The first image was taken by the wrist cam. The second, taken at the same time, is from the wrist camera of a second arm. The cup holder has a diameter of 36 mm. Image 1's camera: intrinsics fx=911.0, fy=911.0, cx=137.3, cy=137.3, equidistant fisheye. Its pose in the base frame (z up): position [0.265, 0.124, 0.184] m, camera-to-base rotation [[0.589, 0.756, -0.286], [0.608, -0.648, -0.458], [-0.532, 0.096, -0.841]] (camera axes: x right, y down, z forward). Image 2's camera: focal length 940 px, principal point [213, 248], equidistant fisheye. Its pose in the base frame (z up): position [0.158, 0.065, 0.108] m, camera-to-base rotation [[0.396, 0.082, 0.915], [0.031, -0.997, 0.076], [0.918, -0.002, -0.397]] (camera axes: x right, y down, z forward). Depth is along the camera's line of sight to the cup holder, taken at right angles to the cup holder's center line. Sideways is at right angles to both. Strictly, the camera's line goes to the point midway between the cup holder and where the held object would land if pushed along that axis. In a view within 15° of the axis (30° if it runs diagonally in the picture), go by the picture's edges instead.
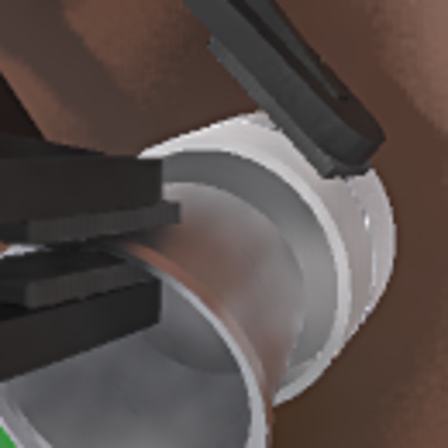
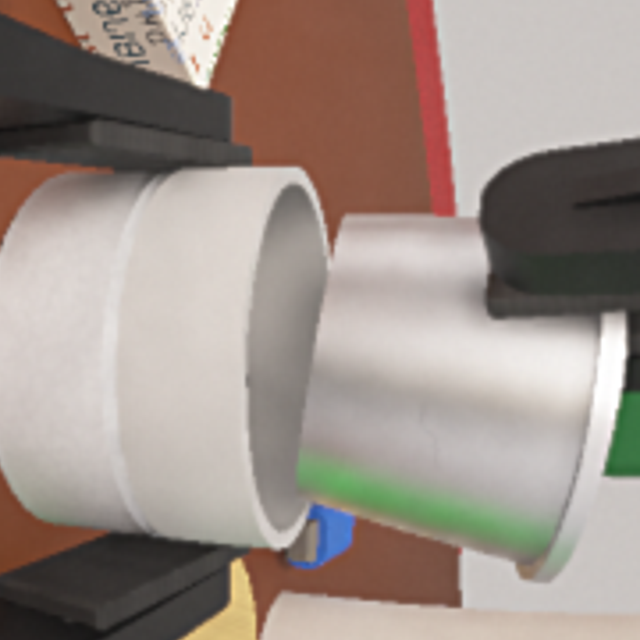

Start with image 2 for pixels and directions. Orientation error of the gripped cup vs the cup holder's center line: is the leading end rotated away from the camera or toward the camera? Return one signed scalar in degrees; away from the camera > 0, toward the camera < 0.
-8
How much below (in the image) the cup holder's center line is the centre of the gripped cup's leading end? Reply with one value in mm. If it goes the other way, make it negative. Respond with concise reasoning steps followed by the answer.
Leading end at [324, 356], cup holder at [296, 357]
Gap along the axis ≈ 3.0 mm
Pushed straight in, it lands at [296, 355]
Its miss has a component of 2.2 px up in the image
Scale that way ≈ 9.72 px/mm
Offset = 2.2 / 9.72 = 0.2 mm
Final answer: -0.2
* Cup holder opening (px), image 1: [211, 279]
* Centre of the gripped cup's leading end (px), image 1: [202, 284]
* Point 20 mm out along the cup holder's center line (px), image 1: [140, 328]
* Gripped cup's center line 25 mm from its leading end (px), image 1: [108, 388]
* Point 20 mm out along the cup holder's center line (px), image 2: [492, 362]
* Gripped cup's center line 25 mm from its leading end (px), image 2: [564, 394]
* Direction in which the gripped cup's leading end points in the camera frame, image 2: [-0.97, -0.15, 0.20]
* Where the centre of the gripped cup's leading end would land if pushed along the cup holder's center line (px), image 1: [211, 278]
